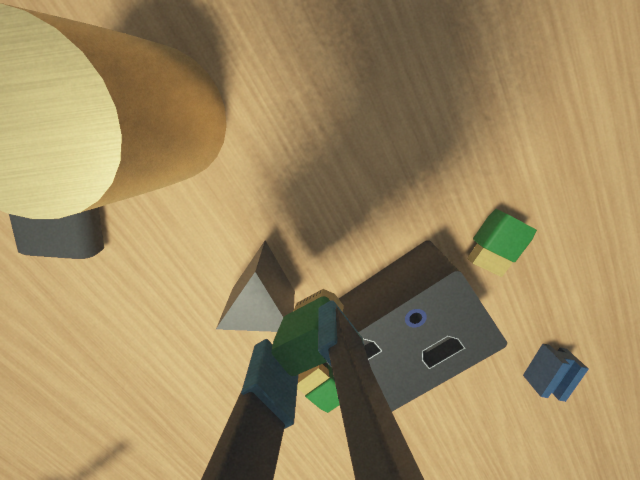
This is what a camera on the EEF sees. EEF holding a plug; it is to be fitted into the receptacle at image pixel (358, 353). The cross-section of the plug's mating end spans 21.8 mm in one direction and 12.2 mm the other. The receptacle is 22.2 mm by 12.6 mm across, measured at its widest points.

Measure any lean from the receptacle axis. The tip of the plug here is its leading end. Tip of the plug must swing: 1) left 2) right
1
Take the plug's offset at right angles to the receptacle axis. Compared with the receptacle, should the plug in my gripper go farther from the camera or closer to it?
It should go farther from the camera.
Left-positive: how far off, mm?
17 mm
